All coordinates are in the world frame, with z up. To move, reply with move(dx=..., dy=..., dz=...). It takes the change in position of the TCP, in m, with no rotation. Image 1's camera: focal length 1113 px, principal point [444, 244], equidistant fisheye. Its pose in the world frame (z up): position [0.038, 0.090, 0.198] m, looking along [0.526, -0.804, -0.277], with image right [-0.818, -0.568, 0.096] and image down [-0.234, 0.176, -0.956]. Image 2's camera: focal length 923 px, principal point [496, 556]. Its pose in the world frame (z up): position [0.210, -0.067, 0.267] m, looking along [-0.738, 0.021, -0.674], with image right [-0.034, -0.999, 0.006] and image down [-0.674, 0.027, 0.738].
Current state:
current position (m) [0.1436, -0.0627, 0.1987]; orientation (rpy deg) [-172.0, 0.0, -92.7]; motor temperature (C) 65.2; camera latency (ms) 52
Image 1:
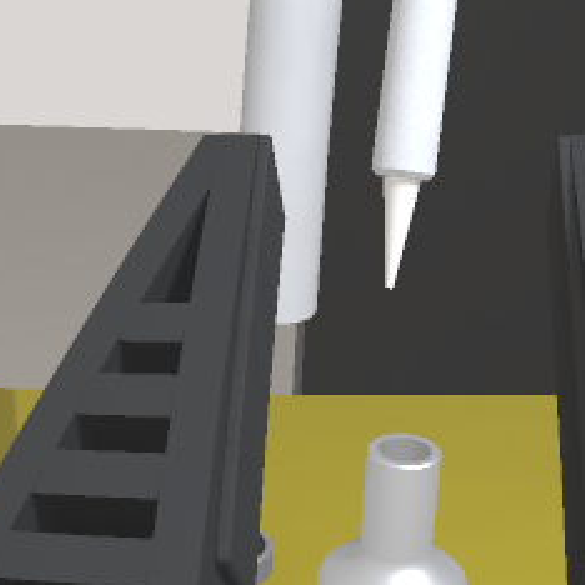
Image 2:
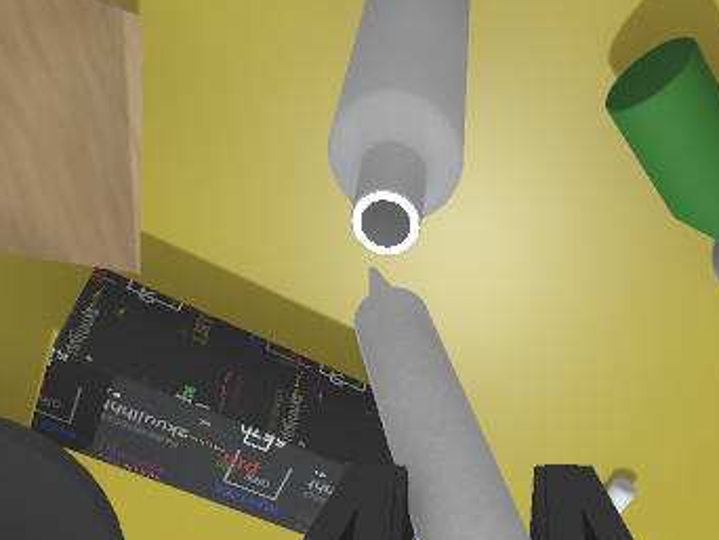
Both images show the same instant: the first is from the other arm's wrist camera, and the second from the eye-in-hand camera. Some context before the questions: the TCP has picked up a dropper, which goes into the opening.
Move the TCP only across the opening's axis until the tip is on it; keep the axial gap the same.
move(dx=-0.0064, dy=0.0008, dz=0.0000)
